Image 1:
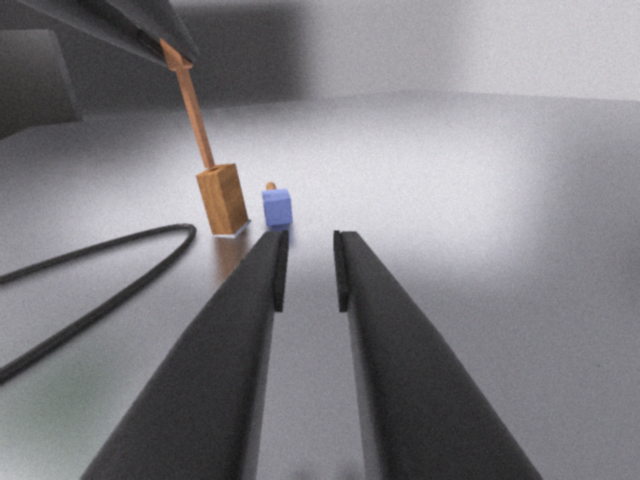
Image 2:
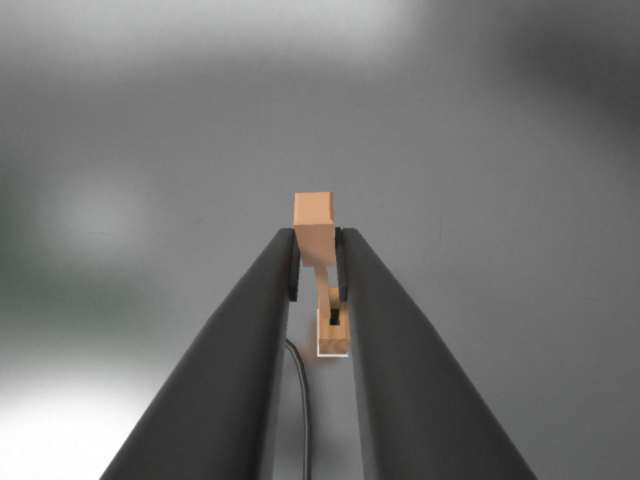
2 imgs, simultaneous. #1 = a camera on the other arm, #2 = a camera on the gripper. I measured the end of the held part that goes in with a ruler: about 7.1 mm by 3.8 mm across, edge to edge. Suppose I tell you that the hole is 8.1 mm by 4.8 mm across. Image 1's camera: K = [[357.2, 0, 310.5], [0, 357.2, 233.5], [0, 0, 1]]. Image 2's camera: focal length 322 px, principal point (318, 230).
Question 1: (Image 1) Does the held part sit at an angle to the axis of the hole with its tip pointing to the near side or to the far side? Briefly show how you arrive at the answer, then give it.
If it were straight, the held part would be seen about 80° from end-on
It's seen about 82° from end-on
Its rear end leans 82 - 80 = 2° to the far side, so its tip points to the near side
=> Near side
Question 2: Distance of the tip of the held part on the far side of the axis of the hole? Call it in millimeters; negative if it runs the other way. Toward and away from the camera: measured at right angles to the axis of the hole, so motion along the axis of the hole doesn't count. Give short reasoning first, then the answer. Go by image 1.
Image 1: tip at (210, 167), hole at (213, 169)
Image 2: tip at (326, 311), hole at (334, 317)
Let g be the gap along the axis, d the offset away from image 1's camera, and s the offset to the right in image 1
s ≈ -1.9 mm
In image 1 it looks 2.2 mm out along the axis: 0.98 g + 0.19 d = 2.2
In image 2 it looks 2.1 mm out along the axis: 0.27 g + 0.73 d + 0.63 s = 2.1
Solving: g = 1.5 mm, d = 4.0 mm
=> 4.0
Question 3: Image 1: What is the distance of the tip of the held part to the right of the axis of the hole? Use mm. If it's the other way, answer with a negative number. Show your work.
Tip at (210, 167), hole at (213, 169)
Gap along the axis ≈ 1.5 mm
Pushed straight in, it lands at (210, 169)
Its miss has a component of 3.0 px left
Scale that way ≈ 1.6 px/mm
Offset = 3.0 / 1.6 = 1.9 mm
=> -1.9
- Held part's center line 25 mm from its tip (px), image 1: (198, 127)
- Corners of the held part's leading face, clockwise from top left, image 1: (204, 168), (210, 166), (215, 165), (209, 167)
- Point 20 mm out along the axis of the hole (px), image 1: (205, 137)
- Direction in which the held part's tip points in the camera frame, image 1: [0.18, 0.91, 0.36]
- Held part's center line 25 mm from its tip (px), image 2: (324, 291)
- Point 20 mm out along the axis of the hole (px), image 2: (336, 303)
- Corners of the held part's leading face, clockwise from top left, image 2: (322, 304), (330, 303), (330, 318), (322, 318)
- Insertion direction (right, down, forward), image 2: [0.01, 0.51, 0.86]
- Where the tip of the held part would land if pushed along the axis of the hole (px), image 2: (326, 312)
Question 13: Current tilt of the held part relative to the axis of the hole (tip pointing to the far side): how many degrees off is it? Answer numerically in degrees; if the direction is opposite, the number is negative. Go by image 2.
-1
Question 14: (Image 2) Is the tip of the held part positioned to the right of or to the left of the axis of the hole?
Left
